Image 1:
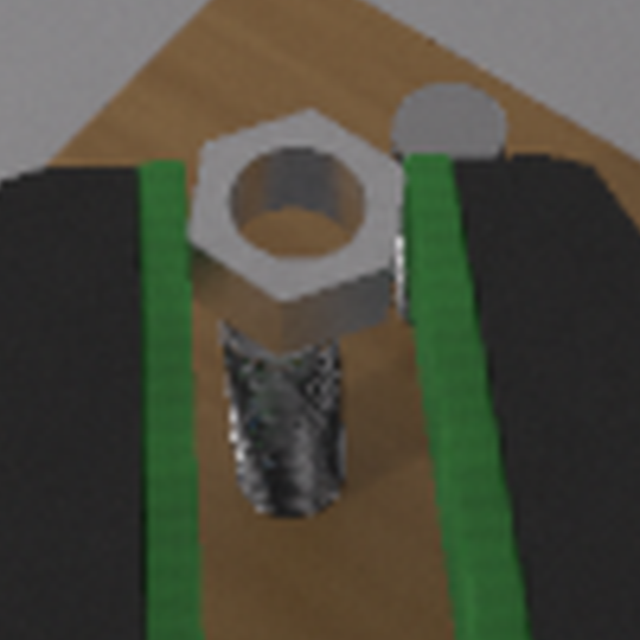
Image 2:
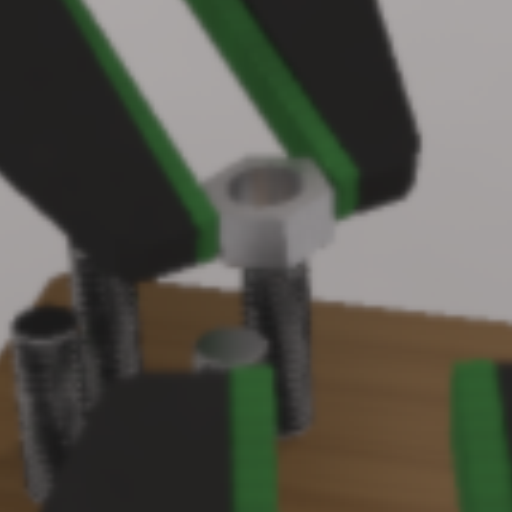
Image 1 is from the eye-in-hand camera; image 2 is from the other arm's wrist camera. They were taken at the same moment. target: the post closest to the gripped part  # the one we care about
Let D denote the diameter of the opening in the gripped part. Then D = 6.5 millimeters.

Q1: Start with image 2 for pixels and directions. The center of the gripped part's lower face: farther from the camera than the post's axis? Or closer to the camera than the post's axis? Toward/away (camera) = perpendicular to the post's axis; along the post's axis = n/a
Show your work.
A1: Image 2: bottom at (270, 239), post at (275, 258)
Image 1: bottom at (293, 263), post at (279, 313)
Let g be the gap along the axis, d the offset away from image 2's camera, and s the offset to the right in image 2
s ≈ -0.3 mm
In image 2 it looks 1.6 mm out along the axis: 0.87 g + 0.5 d = 1.6
In image 1 it looks 2.3 mm out along the axis: 0.53 g - 0.76 d + 0.38 s = 2.3
Solving: g = 2.6 mm, d = -1.4 mm
Answer: closer
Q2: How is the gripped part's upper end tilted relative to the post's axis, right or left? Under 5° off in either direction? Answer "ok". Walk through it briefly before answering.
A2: Bottom at (270, 239)
10 mm back along its center line: (260, 133)
If it were straight, that would be at (267, 130)
The difference has a component of 7.9 px left
At about 12.42 px/mm, that's 7.9 / 12.42 = 0.6 mm
Its upper end leans asin(0.6 / 10) = 3° that way, so its bottom points right
Answer: ok
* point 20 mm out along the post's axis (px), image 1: (258, 66)
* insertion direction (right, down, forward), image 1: [0.07, 0.54, 0.84]
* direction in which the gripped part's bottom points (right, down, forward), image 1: [-0.01, 0.56, 0.83]
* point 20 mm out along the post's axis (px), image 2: (269, 39)
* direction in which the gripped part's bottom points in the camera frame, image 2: [0.09, 0.79, 0.60]
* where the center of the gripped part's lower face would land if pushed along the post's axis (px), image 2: (271, 267)
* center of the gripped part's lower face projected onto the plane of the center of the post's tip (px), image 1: (295, 293)
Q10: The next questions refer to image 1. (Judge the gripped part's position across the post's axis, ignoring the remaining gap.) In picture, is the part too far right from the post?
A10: Yes
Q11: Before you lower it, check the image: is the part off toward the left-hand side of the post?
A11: No
